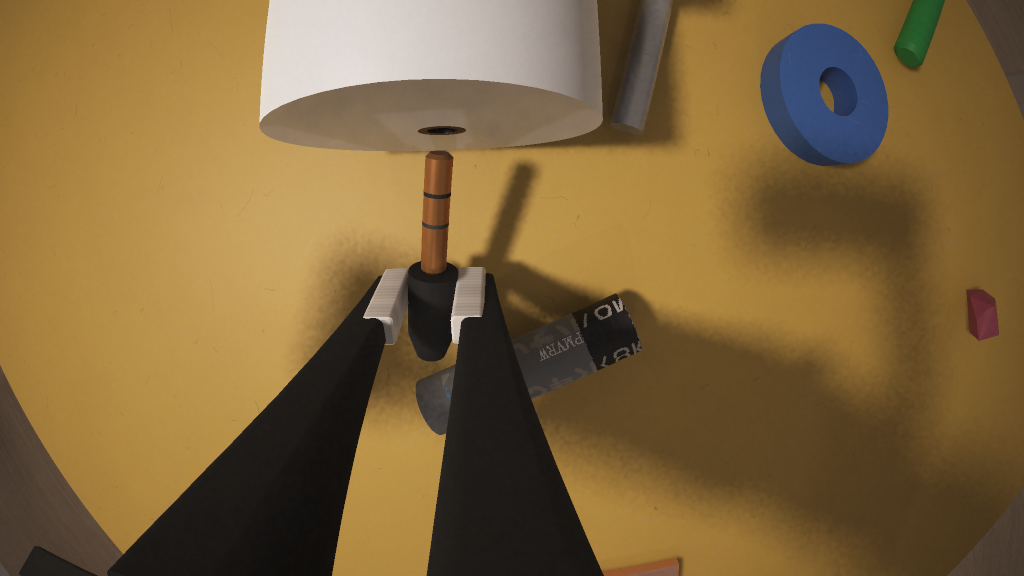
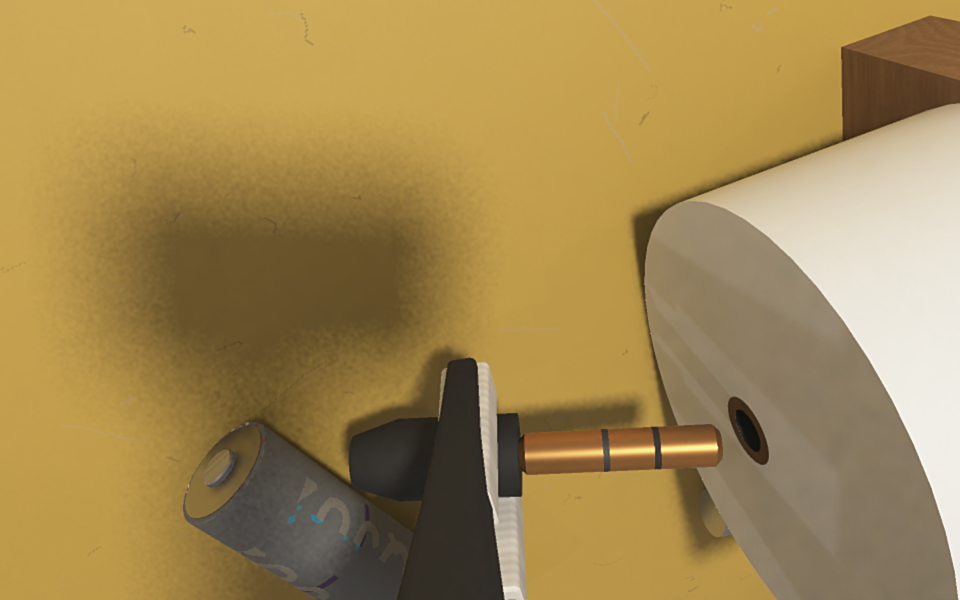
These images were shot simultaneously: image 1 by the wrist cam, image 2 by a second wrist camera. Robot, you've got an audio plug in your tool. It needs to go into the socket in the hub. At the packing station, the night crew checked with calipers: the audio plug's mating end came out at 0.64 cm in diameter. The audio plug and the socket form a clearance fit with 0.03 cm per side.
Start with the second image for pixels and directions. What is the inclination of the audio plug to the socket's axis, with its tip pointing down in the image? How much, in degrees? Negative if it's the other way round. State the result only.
+20
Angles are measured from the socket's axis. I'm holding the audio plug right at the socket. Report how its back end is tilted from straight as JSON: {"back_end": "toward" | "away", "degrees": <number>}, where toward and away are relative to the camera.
{"back_end": "away", "degrees": 8}
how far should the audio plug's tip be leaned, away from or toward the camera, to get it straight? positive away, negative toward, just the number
+8°
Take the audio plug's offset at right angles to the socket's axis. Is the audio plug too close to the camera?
Yes.
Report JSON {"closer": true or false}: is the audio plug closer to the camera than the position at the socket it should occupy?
{"closer": true}
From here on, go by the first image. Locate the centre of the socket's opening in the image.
(441, 130)
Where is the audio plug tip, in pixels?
(439, 152)
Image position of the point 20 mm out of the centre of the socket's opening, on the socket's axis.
(442, 217)
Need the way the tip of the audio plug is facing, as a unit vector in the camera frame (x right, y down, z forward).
[0.11, -0.87, -0.48]
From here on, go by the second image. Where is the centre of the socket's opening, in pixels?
(747, 430)
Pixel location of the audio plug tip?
(719, 444)
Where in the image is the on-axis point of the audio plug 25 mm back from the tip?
(552, 452)
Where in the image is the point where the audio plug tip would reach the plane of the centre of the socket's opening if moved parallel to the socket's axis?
(750, 431)
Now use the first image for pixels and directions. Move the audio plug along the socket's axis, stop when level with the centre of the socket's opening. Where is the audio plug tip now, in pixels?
(439, 130)
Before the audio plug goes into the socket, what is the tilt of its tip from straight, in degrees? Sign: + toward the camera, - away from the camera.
+21°
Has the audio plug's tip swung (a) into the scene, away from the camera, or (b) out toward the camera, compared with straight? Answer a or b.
b
